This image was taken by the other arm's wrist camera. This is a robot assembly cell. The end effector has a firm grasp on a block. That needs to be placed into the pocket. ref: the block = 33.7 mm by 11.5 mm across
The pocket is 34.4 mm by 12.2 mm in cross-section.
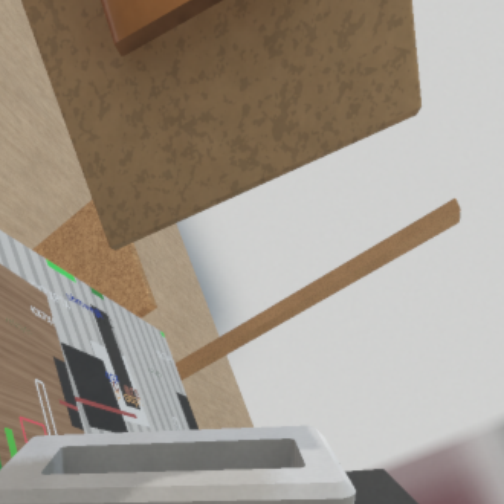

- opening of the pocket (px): (170, 455)
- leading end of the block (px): (250, 188)
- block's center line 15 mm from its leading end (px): (212, 26)
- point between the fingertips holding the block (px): (222, 16)
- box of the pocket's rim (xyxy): [39, 438, 306, 474]
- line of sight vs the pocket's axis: 71 degrees
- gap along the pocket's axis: 30.5 mm
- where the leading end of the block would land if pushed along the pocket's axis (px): (244, 443)
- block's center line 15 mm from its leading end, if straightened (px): (254, 15)

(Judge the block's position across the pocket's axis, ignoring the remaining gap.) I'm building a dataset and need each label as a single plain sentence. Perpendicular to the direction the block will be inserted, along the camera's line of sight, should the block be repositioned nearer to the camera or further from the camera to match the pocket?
It should be repositioned nearer to the camera.

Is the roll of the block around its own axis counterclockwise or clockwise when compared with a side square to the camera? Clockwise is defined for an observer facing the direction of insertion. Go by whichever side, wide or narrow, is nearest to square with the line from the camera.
counterclockwise

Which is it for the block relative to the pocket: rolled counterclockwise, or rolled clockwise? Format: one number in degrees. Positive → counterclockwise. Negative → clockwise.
0

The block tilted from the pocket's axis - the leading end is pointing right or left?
right

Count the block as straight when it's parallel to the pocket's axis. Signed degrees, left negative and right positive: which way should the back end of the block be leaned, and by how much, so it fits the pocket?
+17°

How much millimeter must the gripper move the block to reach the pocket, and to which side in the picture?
10.2 mm to the left

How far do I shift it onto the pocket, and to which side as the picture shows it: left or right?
10.2 mm to the left

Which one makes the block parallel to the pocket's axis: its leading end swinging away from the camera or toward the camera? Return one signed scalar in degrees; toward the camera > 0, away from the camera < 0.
5
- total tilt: 17 degrees
